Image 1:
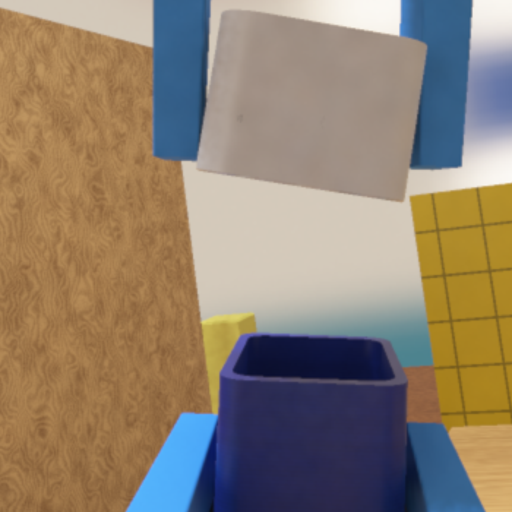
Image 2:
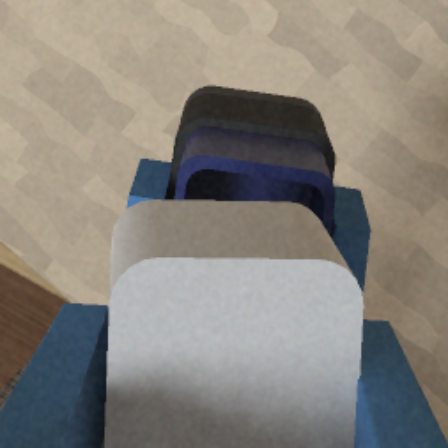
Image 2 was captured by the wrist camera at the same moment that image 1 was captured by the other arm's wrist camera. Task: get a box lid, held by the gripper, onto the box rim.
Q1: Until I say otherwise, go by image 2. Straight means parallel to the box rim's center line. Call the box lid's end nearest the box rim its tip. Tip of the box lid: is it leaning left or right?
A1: Left.
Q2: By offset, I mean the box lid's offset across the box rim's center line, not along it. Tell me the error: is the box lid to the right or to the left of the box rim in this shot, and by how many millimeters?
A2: To the left, 5 millimeters
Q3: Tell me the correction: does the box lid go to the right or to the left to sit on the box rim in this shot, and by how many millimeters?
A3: To the right, 5 millimeters
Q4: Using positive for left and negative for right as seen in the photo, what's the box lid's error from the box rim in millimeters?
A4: +5 mm
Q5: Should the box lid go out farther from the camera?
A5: No
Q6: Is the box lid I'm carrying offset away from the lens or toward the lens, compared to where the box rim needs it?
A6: It's offset away from the lens.
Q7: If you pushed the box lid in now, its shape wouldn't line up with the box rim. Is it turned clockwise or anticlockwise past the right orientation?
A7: It's turned anticlockwise past it.
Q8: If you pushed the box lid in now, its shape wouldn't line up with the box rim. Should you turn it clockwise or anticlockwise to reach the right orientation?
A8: Turn it clockwise.
